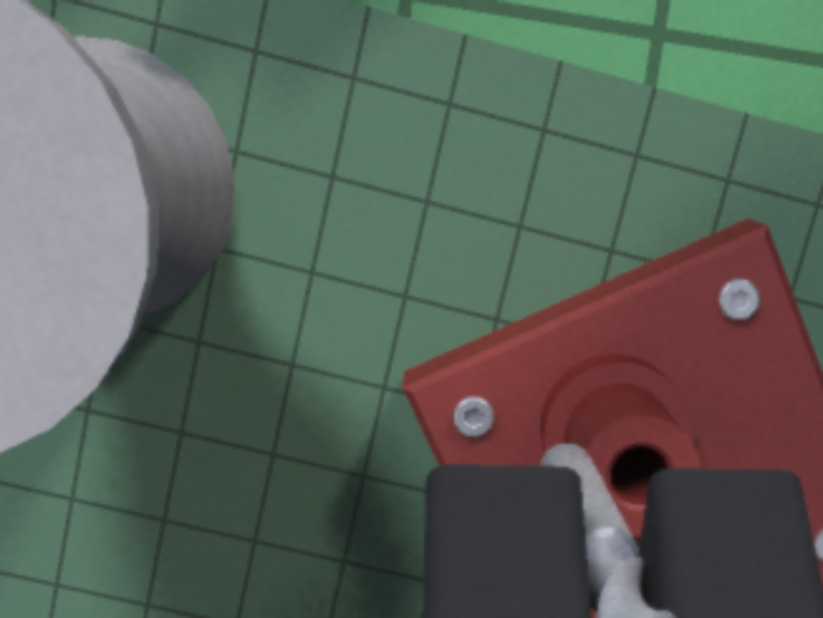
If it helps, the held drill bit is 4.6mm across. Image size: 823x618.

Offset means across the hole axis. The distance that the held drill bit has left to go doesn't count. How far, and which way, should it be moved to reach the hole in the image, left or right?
6.7 mm right
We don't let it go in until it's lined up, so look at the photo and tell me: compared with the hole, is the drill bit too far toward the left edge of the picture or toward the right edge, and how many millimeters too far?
Toward the left edge, 6.7 mm
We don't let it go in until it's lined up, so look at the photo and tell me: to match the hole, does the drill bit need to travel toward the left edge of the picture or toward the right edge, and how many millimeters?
Toward the right edge, 6.7 mm
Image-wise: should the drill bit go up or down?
Down
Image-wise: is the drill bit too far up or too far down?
Too far up
